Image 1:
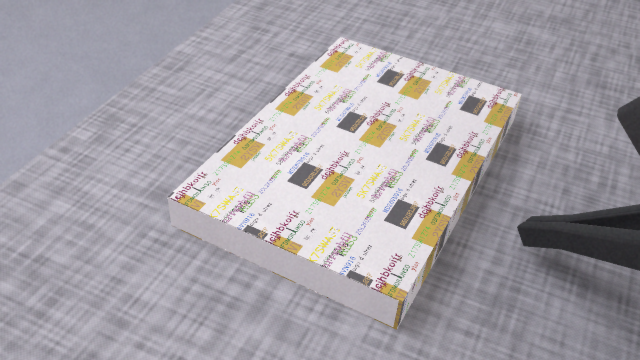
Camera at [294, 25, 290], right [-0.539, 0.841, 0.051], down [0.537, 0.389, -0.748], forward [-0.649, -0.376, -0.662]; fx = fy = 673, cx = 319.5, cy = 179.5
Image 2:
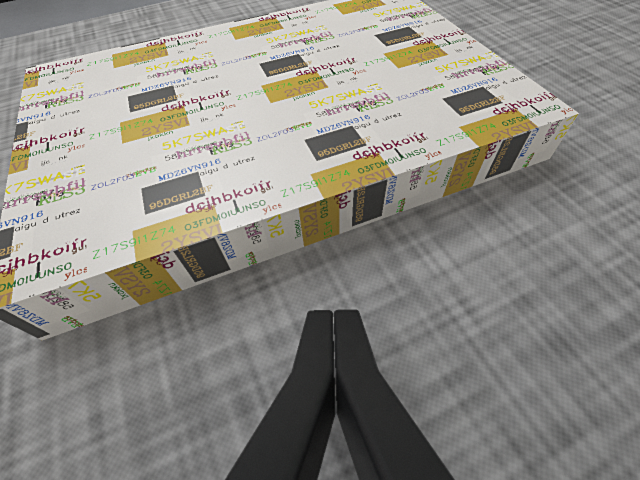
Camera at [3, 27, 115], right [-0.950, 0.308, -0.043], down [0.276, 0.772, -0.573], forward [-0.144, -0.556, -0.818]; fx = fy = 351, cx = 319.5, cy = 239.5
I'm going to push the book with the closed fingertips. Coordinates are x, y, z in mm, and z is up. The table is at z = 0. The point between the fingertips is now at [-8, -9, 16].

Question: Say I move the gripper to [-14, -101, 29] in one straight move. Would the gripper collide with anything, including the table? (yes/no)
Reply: yes

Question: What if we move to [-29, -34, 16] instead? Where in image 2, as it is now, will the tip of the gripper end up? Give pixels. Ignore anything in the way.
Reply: [367, 243]

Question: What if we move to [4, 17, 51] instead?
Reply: [313, 419]
